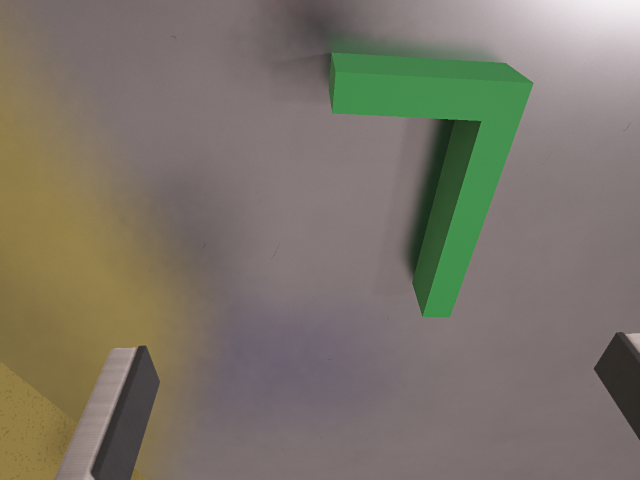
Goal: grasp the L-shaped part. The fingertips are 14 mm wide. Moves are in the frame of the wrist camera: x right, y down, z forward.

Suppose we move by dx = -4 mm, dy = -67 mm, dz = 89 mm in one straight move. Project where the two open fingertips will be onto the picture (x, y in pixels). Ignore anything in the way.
(223, 152) and (463, 148)

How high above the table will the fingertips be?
19 mm

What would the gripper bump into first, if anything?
The L-shaped part
